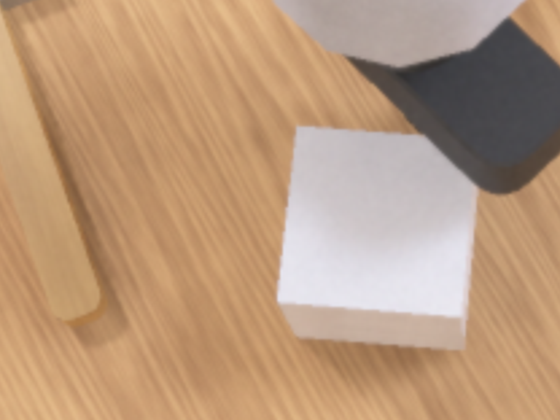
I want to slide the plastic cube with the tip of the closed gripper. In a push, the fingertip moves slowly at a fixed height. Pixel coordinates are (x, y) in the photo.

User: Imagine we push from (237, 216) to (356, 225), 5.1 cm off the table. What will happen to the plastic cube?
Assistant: It slides along with almost no turn.

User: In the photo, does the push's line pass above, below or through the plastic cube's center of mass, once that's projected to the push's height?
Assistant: Through it

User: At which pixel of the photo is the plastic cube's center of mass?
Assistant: (383, 242)

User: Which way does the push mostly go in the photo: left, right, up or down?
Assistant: right
